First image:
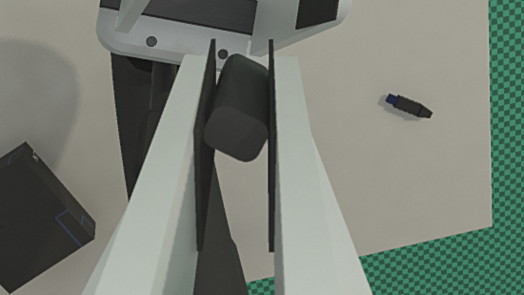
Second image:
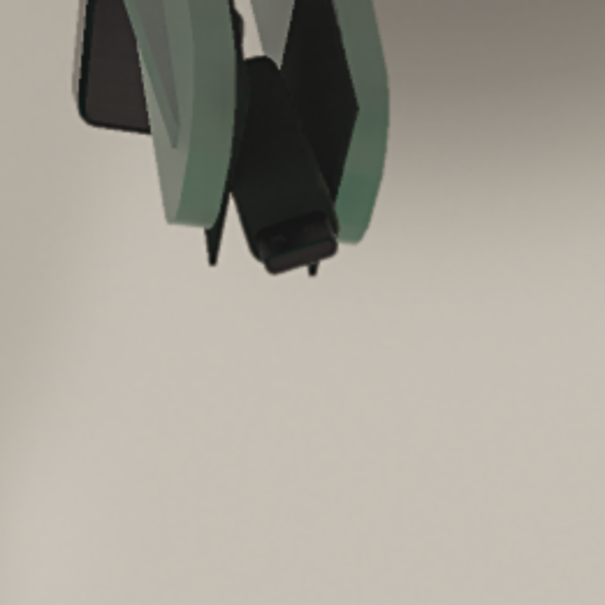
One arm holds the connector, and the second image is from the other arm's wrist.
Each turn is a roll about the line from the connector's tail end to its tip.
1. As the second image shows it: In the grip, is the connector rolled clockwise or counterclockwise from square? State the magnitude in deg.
26° counterclockwise
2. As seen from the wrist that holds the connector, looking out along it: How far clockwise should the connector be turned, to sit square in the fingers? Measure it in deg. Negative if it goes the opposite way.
-26
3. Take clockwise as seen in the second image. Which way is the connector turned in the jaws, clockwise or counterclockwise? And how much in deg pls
26° counterclockwise
